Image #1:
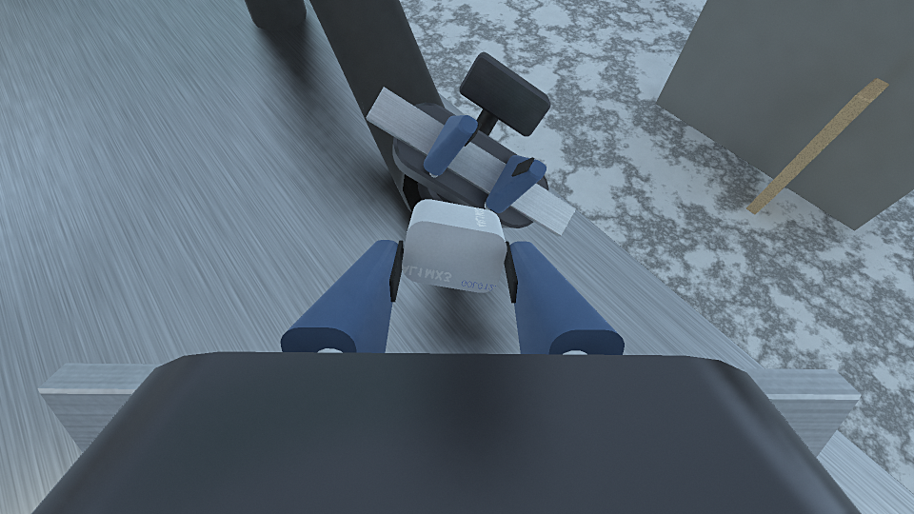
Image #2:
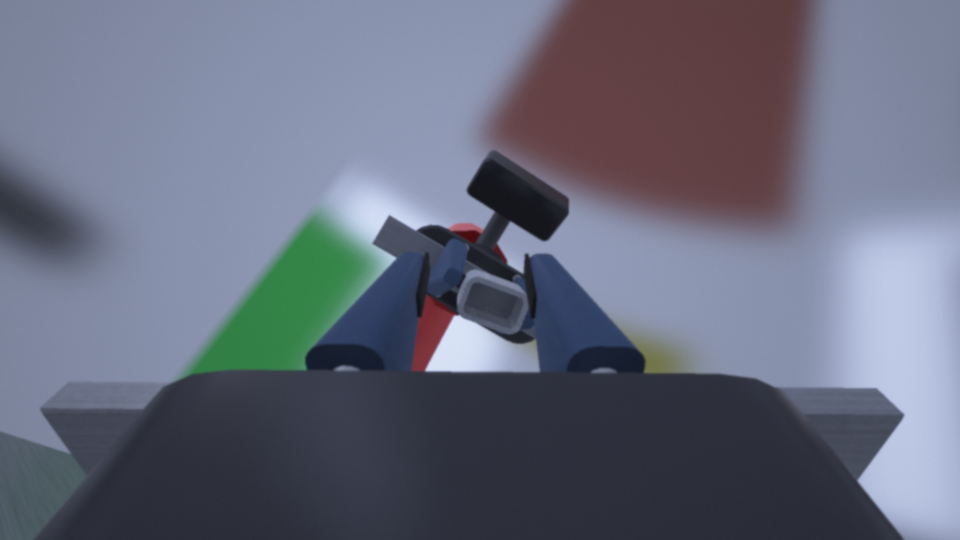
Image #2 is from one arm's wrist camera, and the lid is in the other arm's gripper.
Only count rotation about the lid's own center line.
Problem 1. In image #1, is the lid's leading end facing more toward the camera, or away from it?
away
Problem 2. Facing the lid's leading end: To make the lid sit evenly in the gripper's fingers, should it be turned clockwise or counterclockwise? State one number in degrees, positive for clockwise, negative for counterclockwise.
+10
